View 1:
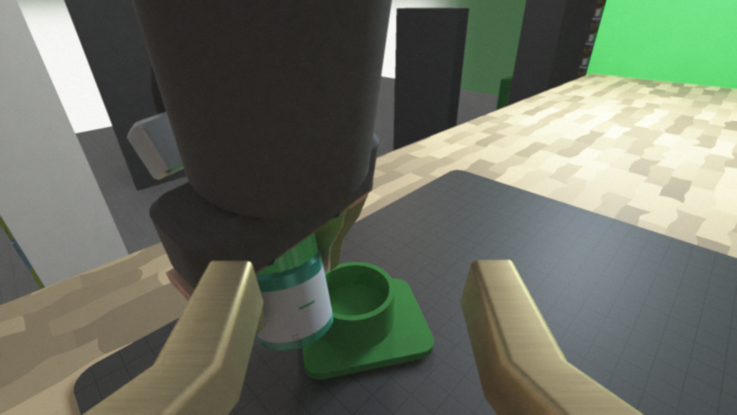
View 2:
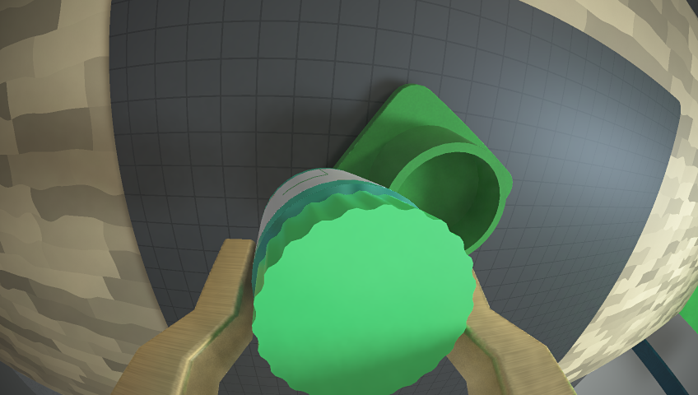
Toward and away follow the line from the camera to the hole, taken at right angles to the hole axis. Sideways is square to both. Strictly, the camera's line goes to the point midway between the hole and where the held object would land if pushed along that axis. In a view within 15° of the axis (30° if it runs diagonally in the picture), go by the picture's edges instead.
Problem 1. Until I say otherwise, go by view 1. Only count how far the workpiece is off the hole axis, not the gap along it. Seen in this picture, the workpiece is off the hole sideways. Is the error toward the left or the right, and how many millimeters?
Toward the left, 33.1 mm
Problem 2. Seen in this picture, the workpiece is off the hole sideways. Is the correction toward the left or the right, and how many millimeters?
Toward the right, 33.1 mm
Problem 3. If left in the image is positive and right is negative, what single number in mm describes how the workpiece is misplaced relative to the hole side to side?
+33.1 mm
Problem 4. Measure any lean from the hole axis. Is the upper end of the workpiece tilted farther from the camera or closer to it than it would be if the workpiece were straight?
farther
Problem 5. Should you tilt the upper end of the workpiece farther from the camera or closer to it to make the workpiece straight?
closer
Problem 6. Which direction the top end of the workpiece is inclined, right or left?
It is inclined to the left.
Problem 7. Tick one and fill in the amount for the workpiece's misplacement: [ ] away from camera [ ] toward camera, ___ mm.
Toward camera, 29.4 mm
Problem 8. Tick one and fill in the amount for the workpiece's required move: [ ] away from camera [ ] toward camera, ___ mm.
Away from camera, 29.4 mm
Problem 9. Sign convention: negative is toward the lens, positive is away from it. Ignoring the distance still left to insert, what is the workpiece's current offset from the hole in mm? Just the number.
-29.4
